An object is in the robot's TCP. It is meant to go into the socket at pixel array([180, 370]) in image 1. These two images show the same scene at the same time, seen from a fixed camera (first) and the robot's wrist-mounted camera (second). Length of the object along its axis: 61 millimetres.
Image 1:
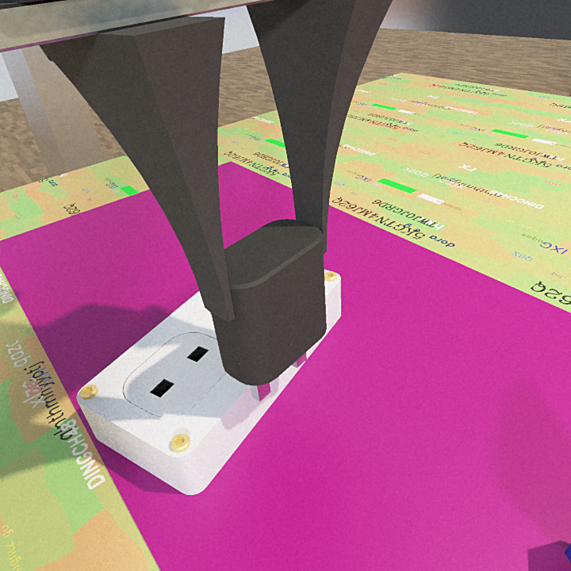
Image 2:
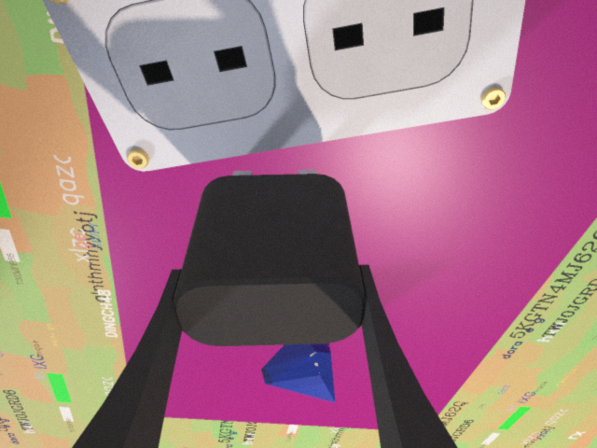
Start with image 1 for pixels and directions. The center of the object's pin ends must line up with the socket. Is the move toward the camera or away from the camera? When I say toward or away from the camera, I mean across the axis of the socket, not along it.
away
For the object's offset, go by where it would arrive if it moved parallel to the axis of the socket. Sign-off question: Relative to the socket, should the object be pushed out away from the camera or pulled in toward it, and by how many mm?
Out away from the camera, 18 mm
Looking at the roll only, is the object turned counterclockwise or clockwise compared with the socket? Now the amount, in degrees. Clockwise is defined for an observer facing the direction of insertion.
9.3° clockwise
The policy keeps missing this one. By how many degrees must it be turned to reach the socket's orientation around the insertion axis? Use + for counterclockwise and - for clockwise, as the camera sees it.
9.3°
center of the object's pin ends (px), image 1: (280, 378)
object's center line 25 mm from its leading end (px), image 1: (274, 331)
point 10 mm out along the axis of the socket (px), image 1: (175, 353)
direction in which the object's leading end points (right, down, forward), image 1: [0.08, 0.81, 0.58]
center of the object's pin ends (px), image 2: (275, 174)
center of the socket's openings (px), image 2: (193, 66)
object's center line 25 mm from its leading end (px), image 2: (273, 219)
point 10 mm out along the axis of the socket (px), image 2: (187, 78)
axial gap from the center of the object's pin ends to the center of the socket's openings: 0 mm
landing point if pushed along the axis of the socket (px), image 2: (275, 174)
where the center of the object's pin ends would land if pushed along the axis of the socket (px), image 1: (280, 378)
